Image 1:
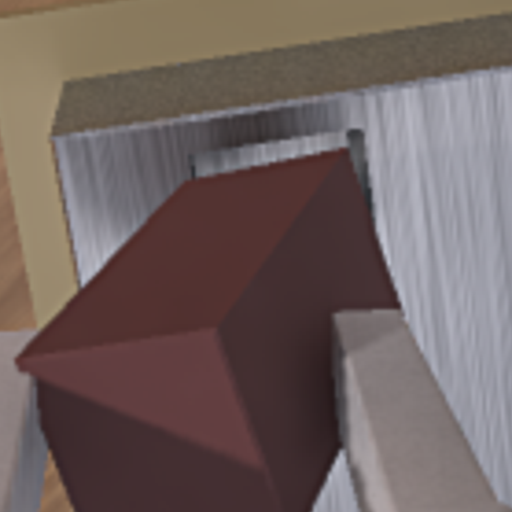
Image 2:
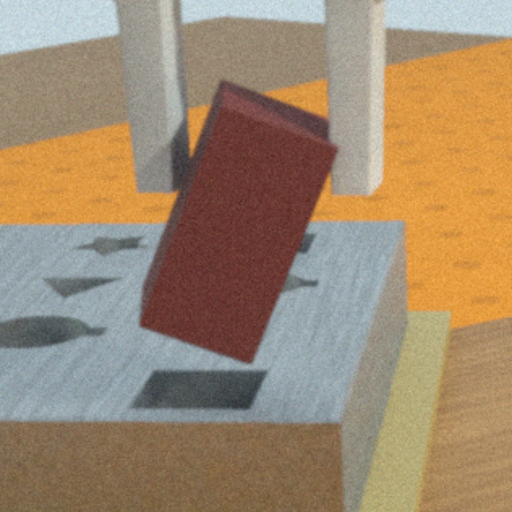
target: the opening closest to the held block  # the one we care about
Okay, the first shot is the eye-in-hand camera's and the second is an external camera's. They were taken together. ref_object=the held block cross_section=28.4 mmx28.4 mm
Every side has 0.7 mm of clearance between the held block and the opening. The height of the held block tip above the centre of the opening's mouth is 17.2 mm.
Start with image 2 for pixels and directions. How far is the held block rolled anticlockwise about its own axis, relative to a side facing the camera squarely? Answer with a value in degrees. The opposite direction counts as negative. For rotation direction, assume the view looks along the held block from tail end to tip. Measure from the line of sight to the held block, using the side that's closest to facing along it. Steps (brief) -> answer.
Across its tip, its midline runs from (141, 308) to (247, 344)
Square to the camera, that would run from (142, 306) to (247, 347)
So it's rolled about 7° anticlockwise
So: +7

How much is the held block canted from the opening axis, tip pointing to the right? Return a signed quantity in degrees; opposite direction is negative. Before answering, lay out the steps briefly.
Tip at (195, 326)
50 mm back along its center line: (268, 138)
If it were straight, that would be at (182, 122)
The difference has a component of 84.8 px to the right
At about 4.26 px/mm, that's 84.8 / 4.26 = 19.9 mm
Its tail end leans asin(19.9 / 50) = 23° that way, so its tip points to the left
So: -23

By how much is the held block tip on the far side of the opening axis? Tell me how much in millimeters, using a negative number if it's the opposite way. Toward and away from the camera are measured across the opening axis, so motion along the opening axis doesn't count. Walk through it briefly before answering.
Image 2: tip at (195, 326), opening at (200, 389)
Image 1: tip at (293, 245), opening at (287, 223)
Let g be the gap along the axis, d the offset away from image 2's camera, and s the offset to the right in image 2
s ≈ -0.4 mm
In image 2 it looks 15.3 mm out along the axis: 0.95 g + 0.32 d = 15.3
In image 1 it looks 3.4 mm out along the axis: 0.38 g + 0.92 d + 0.1 s = 3.4
Solving: g = 17.2 mm, d = -3.4 mm
So: -3.4

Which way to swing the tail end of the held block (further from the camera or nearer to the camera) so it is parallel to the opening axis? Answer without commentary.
Further

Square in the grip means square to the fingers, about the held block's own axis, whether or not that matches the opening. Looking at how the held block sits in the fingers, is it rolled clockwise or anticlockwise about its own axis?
Anticlockwise

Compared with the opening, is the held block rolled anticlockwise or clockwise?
Anticlockwise

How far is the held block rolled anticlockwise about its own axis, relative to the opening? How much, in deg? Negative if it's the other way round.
+11
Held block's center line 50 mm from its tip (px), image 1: (171, 421)
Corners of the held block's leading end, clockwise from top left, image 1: (189, 181), (346, 148), (401, 311), (244, 334)
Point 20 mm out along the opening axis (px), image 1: (299, 271)
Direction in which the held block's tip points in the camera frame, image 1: [0.36, -0.28, 0.89]
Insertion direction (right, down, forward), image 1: [-0.04, -0.21, 0.98]
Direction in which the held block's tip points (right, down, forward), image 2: [-0.36, 0.88, 0.31]
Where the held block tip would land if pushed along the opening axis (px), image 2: (199, 393)
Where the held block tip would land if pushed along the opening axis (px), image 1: (283, 206)
